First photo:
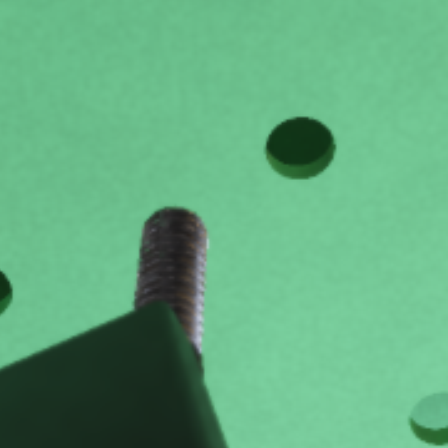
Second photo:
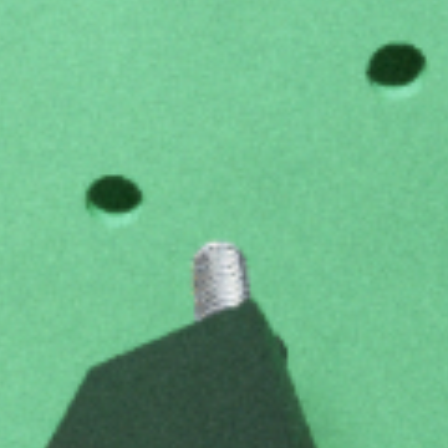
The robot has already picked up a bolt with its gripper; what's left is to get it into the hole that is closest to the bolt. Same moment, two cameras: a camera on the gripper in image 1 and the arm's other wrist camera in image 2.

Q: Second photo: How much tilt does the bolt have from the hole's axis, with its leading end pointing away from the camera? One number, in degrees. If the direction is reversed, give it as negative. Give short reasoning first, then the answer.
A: Leading end at (219, 264)
10 mm back along its center line: (224, 322)
If it were straight, that would be at (217, 325)
The difference has a component of 4.0 px closer to the camera
At about 10.37 px/mm, that's 4.0 / 10.37 = 0.4 mm
Its back end leans asin(0.4 / 10) = 2° that way, so its leading end points farther from the camera
Answer: 2
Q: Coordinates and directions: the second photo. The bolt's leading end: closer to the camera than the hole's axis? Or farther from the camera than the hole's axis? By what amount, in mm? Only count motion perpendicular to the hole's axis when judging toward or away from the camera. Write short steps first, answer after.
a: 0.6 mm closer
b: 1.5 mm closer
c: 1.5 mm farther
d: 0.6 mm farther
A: The second photo: leading end at (219, 264), hole at (114, 201)
The first photo: leading end at (175, 232), hole at (300, 148)
Let g be the gap along the axis, d the offset away from the second photo's camera, and s the offset to the right in the second photo
s ≈ 10.0 mm
In the second photo it looks 4.1 mm out along the axis: 0.47 g + 0.88 d - 0.06 s = 4.1
In the first photo it looks 4.6 mm out along the axis: 0.45 g - 0.86 d - 0.25 s = 4.6
Solving: g = 12.9 mm, d = -1.5 mm
Answer: b
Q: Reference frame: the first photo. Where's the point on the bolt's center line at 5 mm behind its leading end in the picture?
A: (171, 269)
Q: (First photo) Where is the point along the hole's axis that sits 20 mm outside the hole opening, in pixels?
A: (320, 277)
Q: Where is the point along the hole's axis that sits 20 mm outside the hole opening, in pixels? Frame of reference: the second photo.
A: (97, 312)
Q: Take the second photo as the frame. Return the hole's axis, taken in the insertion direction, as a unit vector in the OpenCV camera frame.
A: [0.00, -0.50, 0.87]
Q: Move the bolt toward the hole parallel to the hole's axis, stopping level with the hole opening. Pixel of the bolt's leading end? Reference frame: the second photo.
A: (220, 196)
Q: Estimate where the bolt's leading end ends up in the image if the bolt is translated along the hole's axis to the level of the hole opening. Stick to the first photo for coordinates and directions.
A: (173, 154)
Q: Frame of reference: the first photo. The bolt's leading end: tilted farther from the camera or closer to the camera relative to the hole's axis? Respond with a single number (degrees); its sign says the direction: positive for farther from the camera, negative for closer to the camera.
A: -2
